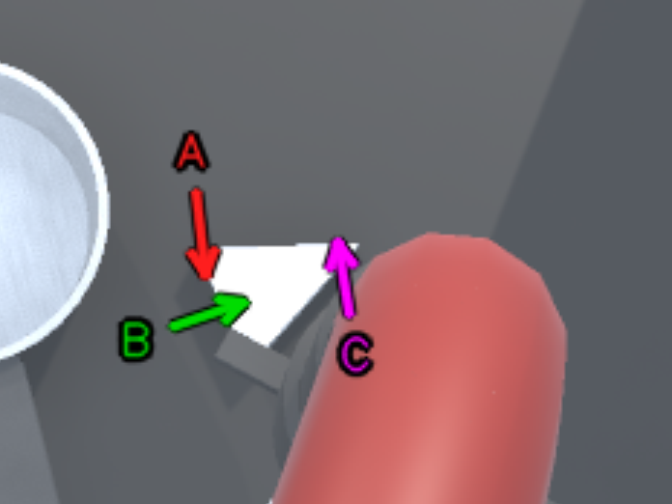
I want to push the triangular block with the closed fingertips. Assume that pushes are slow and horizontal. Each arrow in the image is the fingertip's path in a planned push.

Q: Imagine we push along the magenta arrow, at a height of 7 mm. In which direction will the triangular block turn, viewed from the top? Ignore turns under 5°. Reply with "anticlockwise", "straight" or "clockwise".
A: anticlockwise
